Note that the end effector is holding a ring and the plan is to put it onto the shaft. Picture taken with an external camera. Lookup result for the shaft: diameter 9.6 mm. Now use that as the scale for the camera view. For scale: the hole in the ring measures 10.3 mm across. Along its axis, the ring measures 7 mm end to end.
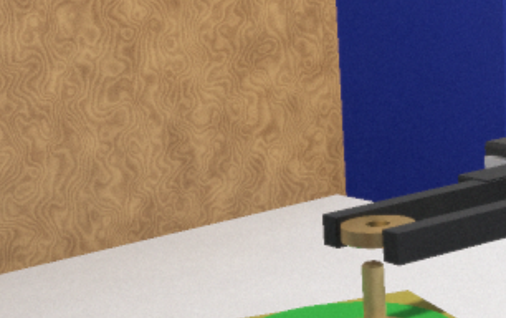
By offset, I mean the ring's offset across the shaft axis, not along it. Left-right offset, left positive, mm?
-3 mm
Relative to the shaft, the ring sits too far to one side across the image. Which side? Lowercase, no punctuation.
right
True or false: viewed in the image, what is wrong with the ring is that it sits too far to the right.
True
